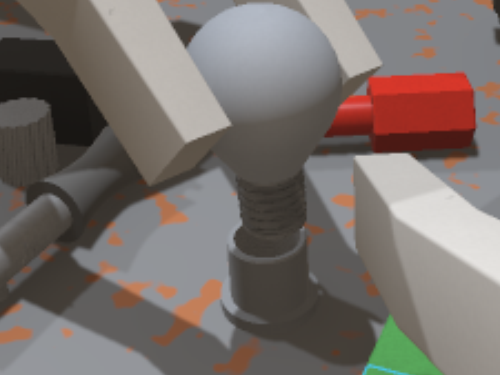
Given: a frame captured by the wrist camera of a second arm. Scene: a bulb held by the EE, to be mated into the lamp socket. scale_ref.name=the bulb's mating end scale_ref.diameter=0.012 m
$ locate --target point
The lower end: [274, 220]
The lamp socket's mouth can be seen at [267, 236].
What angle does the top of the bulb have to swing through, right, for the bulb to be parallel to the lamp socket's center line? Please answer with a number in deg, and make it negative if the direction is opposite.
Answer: 3
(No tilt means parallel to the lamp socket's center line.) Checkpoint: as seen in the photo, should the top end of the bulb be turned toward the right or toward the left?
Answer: right
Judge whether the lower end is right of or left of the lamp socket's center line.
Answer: Right
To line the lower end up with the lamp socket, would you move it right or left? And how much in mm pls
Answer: Left, 1.5 mm
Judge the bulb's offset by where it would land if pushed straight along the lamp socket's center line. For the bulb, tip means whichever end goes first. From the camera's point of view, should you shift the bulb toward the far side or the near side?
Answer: The far side
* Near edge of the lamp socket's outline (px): [268, 257]
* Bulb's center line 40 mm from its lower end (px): [253, 15]
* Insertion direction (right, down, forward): [0.03, 0.90, 0.43]
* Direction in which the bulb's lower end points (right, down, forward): [0.07, 0.89, 0.44]
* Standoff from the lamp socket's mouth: 11.6 mm
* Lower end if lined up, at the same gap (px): [264, 186]
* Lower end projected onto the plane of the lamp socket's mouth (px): [276, 272]
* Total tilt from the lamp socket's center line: 3°
